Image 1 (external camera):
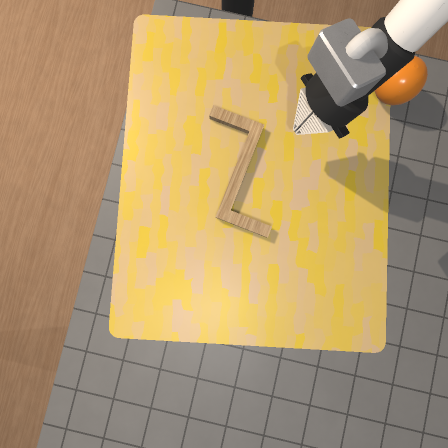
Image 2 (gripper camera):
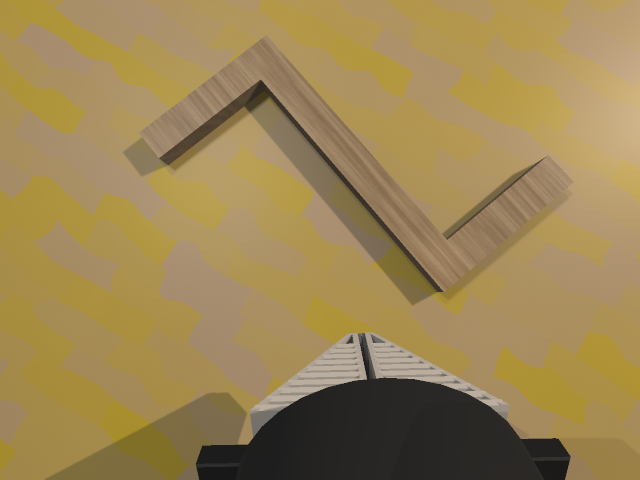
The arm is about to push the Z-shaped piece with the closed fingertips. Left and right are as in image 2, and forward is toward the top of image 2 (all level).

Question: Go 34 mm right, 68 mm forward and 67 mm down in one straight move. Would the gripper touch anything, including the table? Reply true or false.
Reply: true
